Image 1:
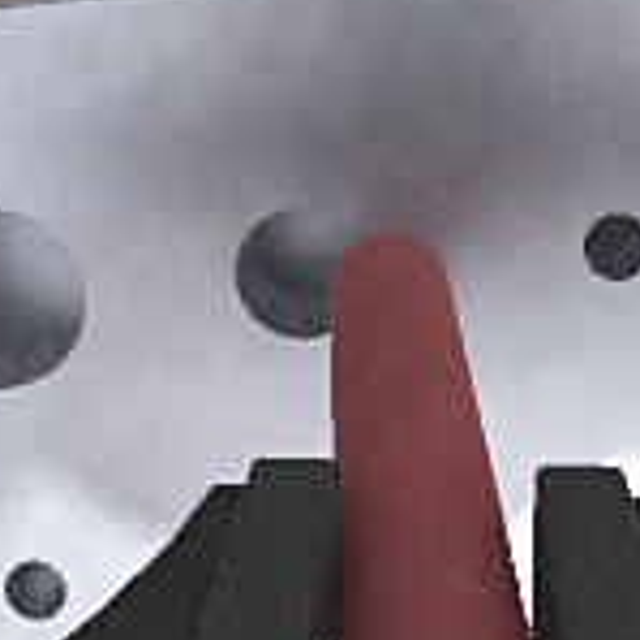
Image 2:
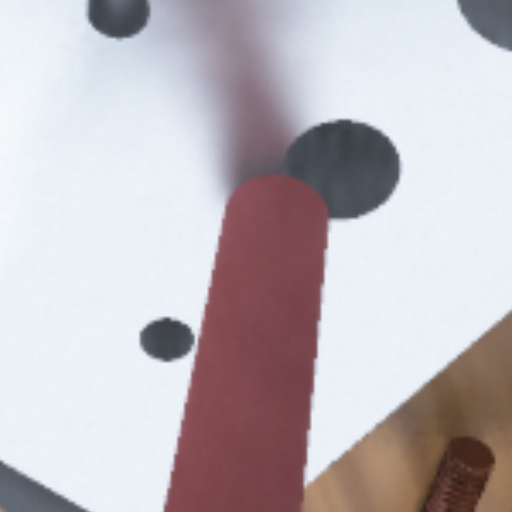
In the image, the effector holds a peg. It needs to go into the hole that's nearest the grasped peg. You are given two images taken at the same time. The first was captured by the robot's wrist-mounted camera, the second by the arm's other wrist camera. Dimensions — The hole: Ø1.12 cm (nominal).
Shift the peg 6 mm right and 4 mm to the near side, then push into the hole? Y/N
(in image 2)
No. Tilt the peg's back end 6° right, pivoting on its tip. Then make that move, and slide it straight in.
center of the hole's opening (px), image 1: [301, 273]
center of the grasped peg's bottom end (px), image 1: [389, 291]
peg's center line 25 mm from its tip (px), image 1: [402, 396]
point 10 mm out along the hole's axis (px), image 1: [291, 298]
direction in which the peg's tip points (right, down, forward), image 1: [0.02, -0.32, 0.95]
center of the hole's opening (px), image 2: [341, 171]
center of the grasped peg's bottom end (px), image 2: [276, 219]
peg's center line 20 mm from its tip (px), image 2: [257, 350]
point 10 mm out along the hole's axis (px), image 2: [348, 232]
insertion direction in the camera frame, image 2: [-0.01, -0.54, 0.84]
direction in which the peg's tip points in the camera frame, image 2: [0.10, -0.52, 0.85]
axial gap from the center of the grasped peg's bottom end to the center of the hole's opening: 1 mm
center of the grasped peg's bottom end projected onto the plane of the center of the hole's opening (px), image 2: [276, 210]
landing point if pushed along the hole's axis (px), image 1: [389, 287]
